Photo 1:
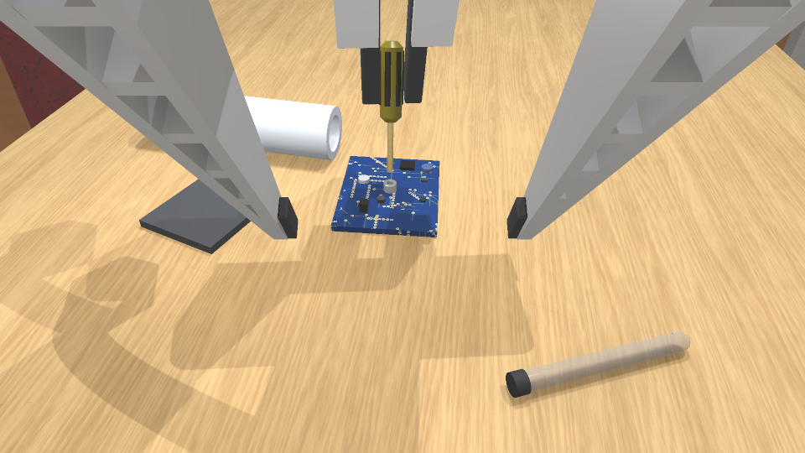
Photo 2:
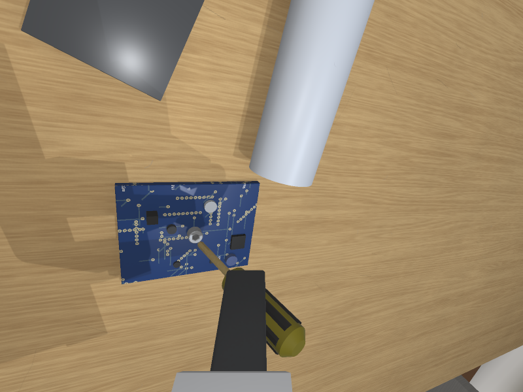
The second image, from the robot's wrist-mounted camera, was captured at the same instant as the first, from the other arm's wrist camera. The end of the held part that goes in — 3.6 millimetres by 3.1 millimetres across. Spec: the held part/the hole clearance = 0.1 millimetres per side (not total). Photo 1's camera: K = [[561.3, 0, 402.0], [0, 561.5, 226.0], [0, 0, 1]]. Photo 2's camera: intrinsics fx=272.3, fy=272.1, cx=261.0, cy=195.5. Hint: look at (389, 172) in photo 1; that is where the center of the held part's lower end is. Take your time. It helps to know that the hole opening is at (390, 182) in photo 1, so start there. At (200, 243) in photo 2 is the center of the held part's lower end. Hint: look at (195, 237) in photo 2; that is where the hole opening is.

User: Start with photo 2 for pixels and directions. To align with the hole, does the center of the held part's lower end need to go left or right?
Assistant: Left
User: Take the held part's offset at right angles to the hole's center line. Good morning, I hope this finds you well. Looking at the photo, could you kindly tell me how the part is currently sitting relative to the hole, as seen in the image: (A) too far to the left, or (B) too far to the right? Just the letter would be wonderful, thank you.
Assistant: B
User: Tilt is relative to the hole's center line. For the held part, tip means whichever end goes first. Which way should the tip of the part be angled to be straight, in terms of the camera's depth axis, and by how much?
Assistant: Away from the camera, 4°
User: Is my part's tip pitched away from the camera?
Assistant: No.
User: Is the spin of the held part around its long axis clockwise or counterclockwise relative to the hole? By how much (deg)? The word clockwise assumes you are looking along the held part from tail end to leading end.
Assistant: Unclear from this view: probably between 2° clockwise and 39° counterclockwise. A closer look or another angle would help.
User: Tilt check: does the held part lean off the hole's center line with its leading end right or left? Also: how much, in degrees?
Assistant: 14° left
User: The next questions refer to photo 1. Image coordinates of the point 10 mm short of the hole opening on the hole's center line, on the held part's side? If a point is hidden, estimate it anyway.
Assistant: (390, 168)
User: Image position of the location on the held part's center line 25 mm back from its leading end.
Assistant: (390, 131)
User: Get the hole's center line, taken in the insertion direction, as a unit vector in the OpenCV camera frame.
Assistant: [-0.02, 0.79, 0.62]
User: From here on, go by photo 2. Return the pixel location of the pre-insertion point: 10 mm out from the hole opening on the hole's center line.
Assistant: (199, 247)
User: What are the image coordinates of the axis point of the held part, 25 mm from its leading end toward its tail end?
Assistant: (224, 269)
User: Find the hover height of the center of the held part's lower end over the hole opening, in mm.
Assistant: 6.8
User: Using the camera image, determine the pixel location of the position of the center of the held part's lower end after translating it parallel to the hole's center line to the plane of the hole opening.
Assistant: (197, 237)
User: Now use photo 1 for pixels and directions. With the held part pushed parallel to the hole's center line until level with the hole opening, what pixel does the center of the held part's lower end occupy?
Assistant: (389, 181)
